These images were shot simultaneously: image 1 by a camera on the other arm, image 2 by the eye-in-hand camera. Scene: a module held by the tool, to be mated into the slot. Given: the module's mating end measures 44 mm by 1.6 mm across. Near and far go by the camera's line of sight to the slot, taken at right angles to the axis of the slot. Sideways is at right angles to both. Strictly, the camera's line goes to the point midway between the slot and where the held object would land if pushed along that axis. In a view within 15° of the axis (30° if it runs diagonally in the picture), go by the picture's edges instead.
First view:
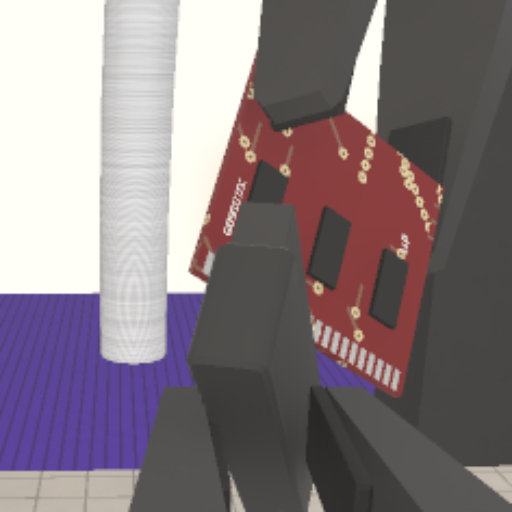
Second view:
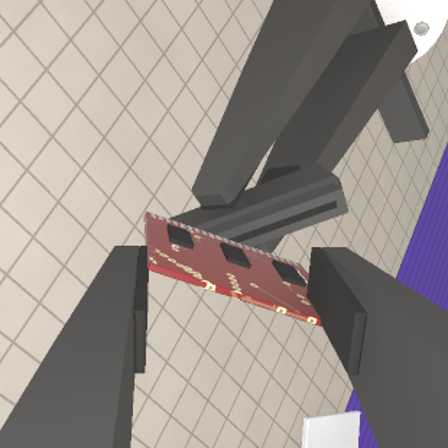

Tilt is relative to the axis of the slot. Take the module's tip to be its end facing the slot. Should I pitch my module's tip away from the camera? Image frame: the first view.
No.
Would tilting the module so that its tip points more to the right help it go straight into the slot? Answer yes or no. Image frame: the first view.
yes
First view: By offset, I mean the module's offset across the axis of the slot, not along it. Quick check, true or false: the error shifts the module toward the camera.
False
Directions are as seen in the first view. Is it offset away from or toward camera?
Away
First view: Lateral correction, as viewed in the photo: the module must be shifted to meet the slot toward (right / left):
Left
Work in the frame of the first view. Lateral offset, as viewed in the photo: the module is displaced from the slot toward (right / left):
Right
